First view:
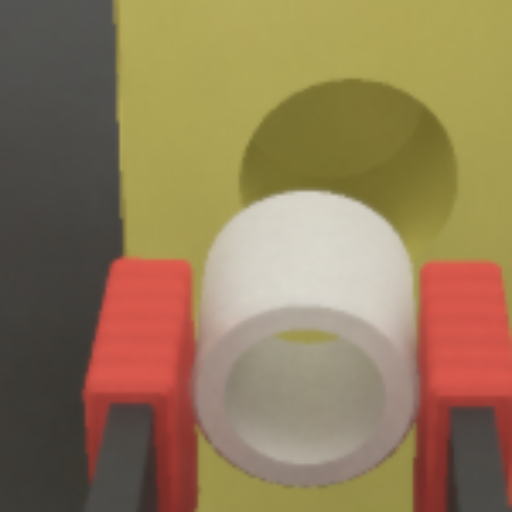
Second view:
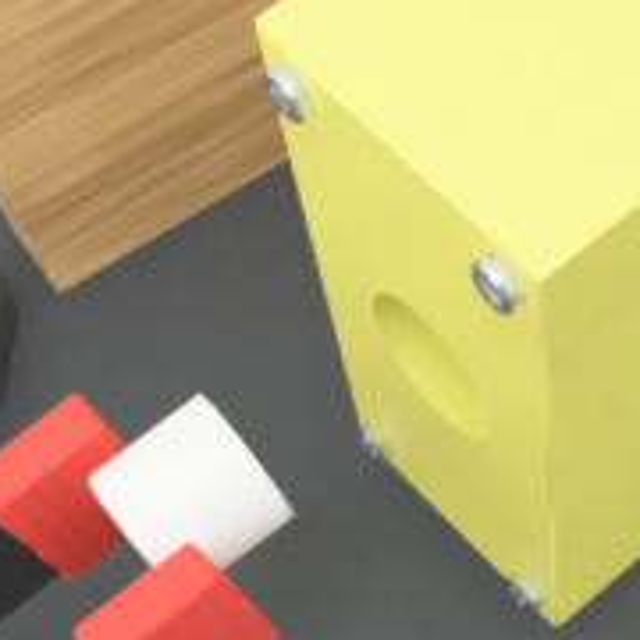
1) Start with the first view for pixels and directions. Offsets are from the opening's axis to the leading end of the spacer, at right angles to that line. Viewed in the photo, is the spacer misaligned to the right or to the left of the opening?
Left

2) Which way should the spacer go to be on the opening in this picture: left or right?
right

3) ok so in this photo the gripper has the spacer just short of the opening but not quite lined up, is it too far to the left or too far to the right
too far to the left

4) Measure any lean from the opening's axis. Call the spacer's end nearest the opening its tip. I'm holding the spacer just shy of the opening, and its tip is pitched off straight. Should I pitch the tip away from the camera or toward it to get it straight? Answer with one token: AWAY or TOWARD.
AWAY

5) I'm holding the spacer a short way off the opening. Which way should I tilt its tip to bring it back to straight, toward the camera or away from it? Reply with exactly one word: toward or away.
away

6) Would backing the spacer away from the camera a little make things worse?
No

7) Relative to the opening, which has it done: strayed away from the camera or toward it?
toward

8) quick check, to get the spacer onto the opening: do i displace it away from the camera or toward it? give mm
away from the camera, 2 mm

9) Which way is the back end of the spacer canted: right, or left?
It's canted left.

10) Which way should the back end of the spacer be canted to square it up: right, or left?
It should be canted right.
